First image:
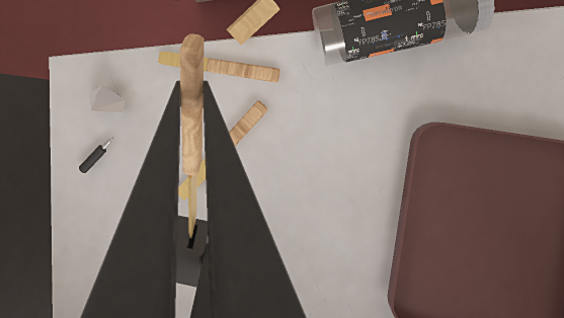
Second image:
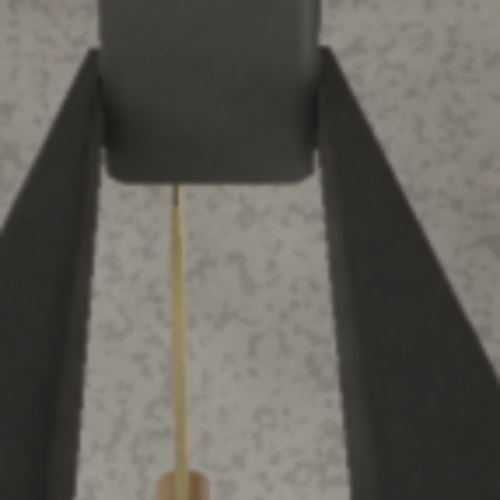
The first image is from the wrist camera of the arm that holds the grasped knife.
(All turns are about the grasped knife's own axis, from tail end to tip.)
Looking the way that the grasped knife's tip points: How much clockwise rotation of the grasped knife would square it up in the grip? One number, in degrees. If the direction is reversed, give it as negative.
-12
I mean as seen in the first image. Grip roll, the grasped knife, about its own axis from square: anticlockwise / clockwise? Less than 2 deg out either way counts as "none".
Clockwise
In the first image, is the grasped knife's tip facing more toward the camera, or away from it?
Away
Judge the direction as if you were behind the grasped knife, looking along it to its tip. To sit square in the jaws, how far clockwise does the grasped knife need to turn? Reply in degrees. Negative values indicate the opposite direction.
-12
